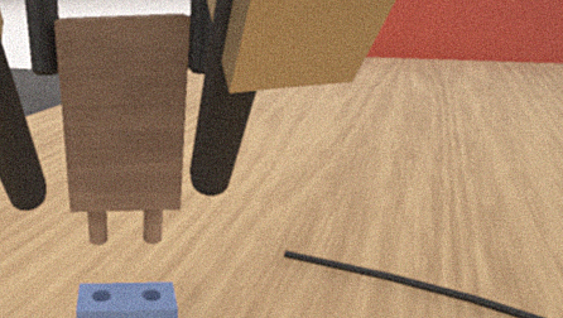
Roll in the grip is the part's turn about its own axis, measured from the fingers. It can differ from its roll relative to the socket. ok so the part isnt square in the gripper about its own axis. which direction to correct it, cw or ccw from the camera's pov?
cw
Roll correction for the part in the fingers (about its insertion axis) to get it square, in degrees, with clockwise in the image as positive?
12°
